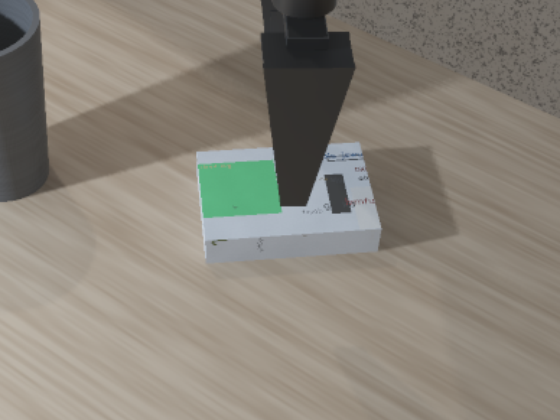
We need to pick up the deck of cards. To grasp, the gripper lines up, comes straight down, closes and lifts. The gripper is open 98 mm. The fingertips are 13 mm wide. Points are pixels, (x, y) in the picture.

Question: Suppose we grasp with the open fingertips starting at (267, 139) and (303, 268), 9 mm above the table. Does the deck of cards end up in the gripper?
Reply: Yes.
